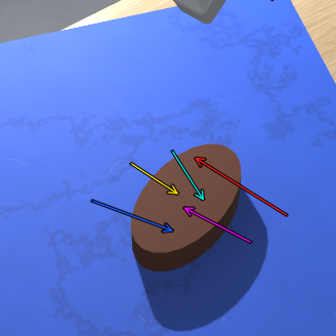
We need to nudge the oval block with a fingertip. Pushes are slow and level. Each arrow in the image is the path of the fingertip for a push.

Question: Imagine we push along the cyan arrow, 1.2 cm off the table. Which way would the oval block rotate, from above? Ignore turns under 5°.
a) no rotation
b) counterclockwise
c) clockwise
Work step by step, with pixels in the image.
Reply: The push goes from (172, 151) to (203, 199).
In the image, it goes mostly down.
The center of mass is at (187, 205).
The push's line passes right of the center of mass.
Pushing down, right of the center of mass, turns it clockwise.
Answer: c
